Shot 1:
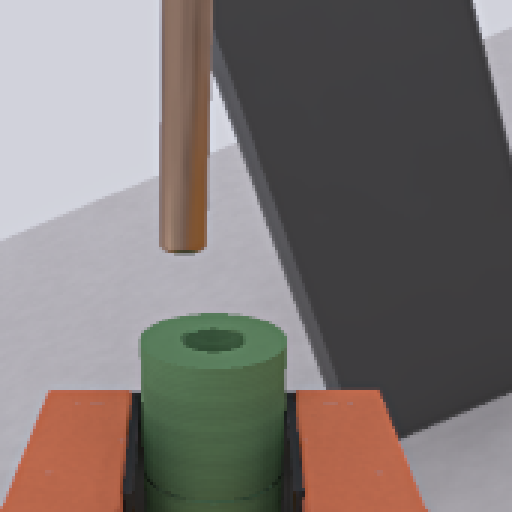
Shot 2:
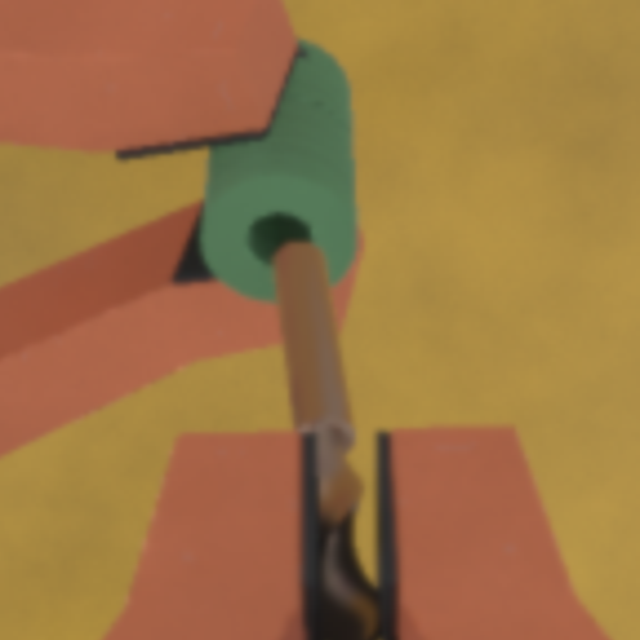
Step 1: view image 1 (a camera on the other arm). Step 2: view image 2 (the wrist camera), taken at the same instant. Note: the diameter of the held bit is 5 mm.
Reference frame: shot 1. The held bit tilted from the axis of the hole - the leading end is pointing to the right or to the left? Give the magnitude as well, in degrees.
Left, 2 degrees

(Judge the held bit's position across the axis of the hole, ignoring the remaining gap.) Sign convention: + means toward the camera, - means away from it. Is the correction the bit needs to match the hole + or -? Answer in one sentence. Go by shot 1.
The correction is +.

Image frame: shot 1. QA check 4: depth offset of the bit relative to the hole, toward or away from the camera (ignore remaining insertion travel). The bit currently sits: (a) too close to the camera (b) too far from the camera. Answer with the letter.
b

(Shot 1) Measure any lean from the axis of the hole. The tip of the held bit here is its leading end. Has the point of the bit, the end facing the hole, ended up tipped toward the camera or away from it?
Toward the camera
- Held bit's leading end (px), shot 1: (182, 250)
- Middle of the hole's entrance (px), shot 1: (213, 339)
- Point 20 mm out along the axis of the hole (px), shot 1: (213, 147)
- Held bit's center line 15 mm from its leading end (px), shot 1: (184, 100)
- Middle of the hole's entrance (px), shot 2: (279, 241)
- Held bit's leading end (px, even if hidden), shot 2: (298, 260)
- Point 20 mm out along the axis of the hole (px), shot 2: (277, 370)
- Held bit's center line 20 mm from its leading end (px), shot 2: (319, 401)
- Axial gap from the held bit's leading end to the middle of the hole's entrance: 0.0088 m
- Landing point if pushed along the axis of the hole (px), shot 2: (298, 208)
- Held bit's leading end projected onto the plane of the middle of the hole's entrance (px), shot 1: (183, 328)

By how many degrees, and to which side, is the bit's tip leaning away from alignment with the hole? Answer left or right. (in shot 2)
5 degrees, left

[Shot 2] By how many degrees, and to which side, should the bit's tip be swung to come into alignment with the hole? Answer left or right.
5 degrees, right
